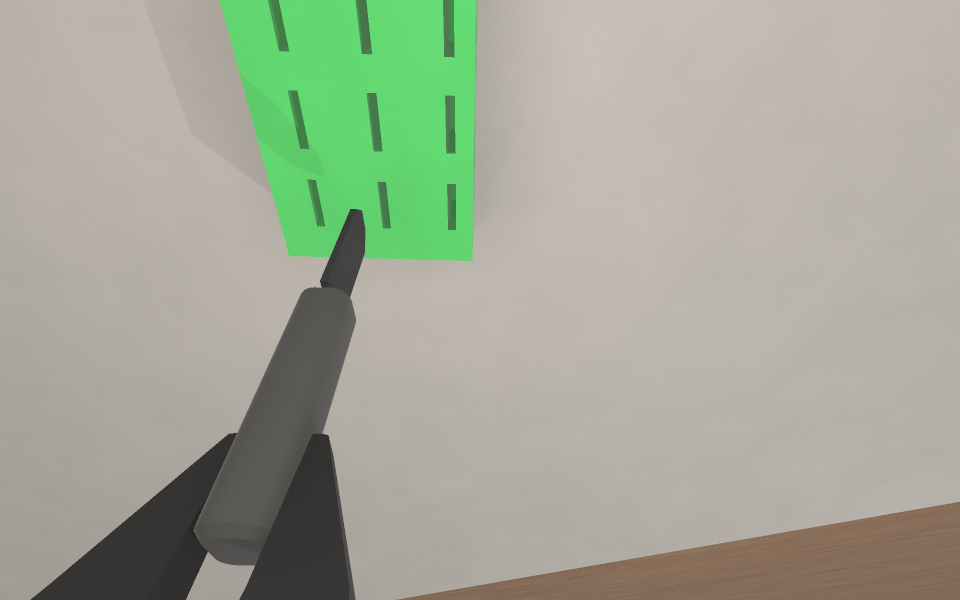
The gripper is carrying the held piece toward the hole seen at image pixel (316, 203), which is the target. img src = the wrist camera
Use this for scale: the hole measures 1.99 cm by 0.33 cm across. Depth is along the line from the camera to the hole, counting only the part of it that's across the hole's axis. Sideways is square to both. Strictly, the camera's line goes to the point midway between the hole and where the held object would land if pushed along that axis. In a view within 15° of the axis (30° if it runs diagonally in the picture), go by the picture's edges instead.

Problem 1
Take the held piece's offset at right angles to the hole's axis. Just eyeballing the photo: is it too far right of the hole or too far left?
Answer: It's too far right.
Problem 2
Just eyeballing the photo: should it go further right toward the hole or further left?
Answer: It should go further left.
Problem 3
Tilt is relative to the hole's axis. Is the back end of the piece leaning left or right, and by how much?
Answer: Right, 2°
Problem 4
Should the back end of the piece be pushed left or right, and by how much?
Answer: Left, 2°
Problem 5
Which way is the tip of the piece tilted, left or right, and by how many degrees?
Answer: Left, 2 degrees
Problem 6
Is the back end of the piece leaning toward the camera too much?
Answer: No
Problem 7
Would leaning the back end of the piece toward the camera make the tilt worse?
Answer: No
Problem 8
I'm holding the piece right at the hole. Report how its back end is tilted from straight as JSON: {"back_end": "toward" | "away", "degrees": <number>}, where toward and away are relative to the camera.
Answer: {"back_end": "away", "degrees": 4}
